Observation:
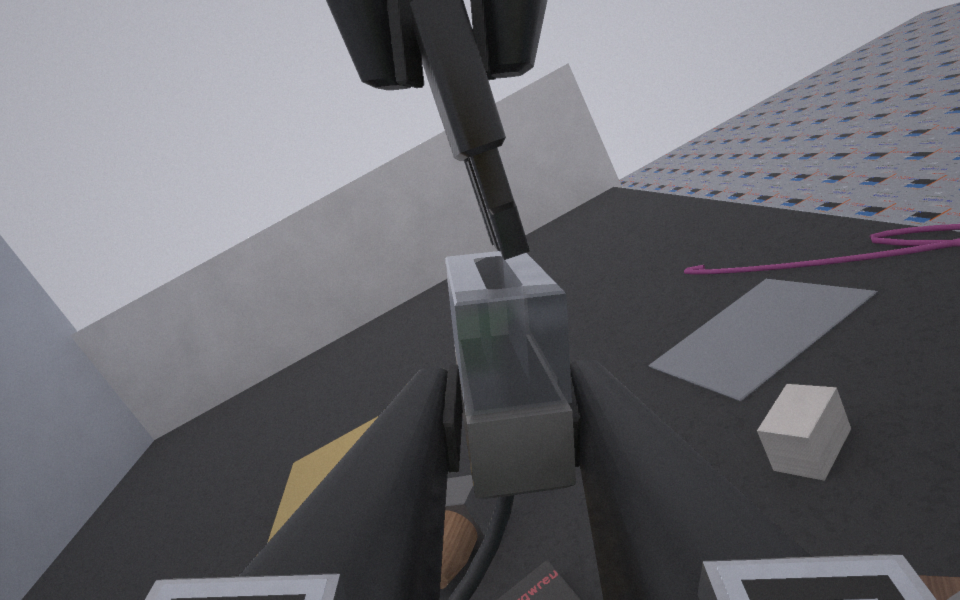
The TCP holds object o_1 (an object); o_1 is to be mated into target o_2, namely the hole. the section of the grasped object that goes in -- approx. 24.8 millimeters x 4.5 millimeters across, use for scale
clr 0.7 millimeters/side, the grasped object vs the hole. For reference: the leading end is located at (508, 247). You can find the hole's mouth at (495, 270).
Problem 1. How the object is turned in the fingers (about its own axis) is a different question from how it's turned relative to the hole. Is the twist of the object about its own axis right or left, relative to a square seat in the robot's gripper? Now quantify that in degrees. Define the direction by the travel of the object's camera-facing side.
Right, 15°
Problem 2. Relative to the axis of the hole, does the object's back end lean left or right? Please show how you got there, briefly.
Leading end at (508, 247)
30 mm back along its center line: (454, 79)
If it were straight, that would be at (495, 70)
The difference has a component of 41.6 px left
At about 5.97 px/mm, that's 41.6 / 5.97 = 7.0 mm
Its back end leans asin(7.0 / 30) = 13° that way, so its leading end points right
Answer: Left
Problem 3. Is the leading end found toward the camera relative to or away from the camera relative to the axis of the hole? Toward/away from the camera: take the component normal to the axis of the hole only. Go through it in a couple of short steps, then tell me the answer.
Leading end at (508, 247), hole at (495, 270)
Gap along the axis ≈ 3.5 mm
Pushed straight in, it lands at (510, 266)
Its miss has a component of 3.5 px away from the camera
Scale that way ≈ 1.21 px/mm
Offset = 3.5 / 1.21 = 2.9 mm
Answer: Away
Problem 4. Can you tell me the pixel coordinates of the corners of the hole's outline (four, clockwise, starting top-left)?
(472, 258), (501, 255), (524, 286), (487, 290)
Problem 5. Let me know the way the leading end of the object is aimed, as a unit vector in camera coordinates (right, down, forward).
[0.32, 0.92, 0.23]
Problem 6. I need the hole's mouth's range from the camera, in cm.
10.1 cm
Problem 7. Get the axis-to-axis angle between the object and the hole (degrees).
13°
